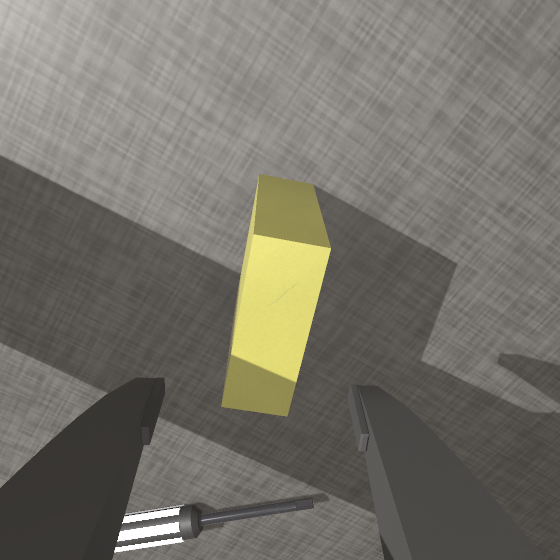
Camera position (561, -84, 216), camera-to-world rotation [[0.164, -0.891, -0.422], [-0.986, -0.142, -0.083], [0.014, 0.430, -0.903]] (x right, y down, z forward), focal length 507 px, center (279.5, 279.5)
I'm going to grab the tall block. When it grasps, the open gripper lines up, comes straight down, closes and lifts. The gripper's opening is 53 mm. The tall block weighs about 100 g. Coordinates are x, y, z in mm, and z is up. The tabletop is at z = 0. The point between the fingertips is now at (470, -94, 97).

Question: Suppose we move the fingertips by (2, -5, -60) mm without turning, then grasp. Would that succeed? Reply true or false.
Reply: true
